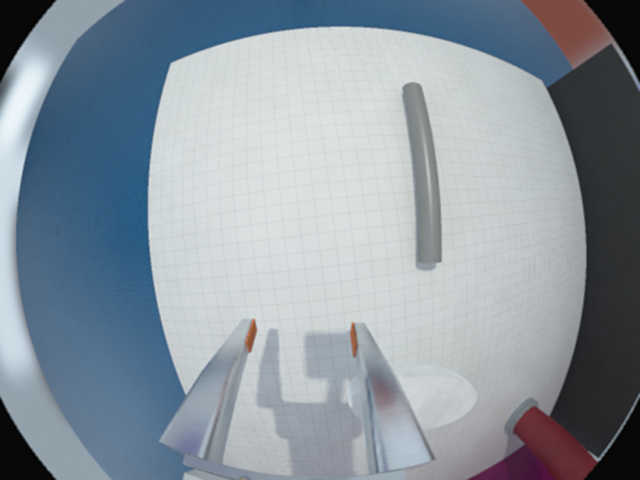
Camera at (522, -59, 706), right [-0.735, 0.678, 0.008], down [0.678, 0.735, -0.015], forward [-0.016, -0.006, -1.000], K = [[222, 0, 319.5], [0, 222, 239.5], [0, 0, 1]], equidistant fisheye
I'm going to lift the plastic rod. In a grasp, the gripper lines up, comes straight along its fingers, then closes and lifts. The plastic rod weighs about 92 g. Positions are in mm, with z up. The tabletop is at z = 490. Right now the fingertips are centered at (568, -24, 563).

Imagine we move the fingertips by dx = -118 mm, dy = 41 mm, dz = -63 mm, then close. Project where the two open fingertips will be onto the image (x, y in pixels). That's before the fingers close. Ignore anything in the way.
(392, 250) and (447, 250)

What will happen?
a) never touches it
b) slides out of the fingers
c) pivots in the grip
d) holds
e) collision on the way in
d
